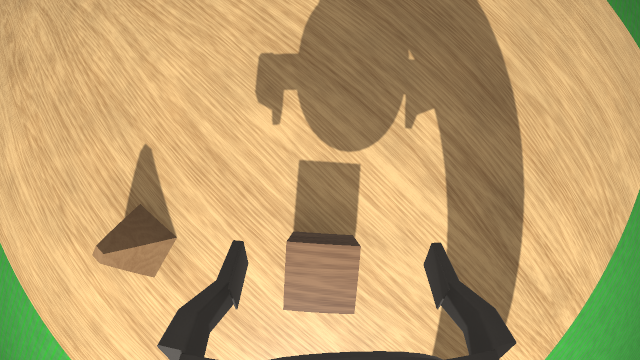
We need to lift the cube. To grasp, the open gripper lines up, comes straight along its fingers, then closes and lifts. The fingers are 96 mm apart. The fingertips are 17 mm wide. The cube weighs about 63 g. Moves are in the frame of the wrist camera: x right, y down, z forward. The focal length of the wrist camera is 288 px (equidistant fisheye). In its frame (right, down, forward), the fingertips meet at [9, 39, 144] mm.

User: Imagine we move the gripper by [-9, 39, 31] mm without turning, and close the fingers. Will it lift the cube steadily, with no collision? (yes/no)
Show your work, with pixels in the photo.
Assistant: Open fingertips: [247, 296] and [392, 299]
Their height above the table: 48 mm
Way in: clear.
The fingers overlap it by 5 mm from their tips.
Width at the pads: 46 mm
Once gripped, the pads press on it head-on.
Weight: about 63 g
Center of mass: [321, 270]
The pads can hold that.
Answer: yes
